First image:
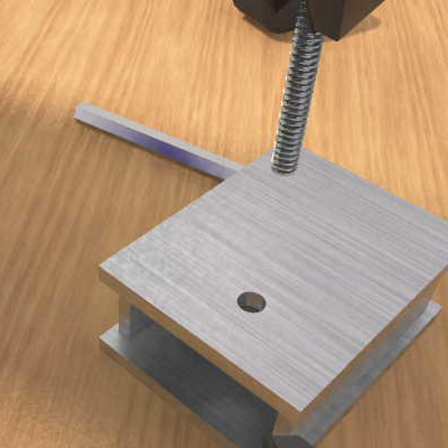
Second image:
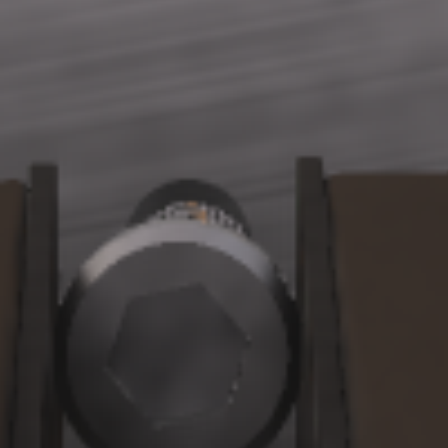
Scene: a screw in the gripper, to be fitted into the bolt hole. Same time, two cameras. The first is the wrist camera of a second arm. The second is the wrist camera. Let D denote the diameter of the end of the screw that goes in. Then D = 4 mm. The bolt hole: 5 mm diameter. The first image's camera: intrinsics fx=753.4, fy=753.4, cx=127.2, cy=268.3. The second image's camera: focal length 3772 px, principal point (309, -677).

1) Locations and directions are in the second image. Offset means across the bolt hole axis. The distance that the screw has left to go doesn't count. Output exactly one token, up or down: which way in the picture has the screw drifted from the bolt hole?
up
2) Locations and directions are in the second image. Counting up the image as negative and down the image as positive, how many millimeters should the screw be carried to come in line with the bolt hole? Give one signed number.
+1.2 mm
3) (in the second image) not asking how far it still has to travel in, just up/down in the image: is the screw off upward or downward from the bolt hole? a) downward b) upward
b
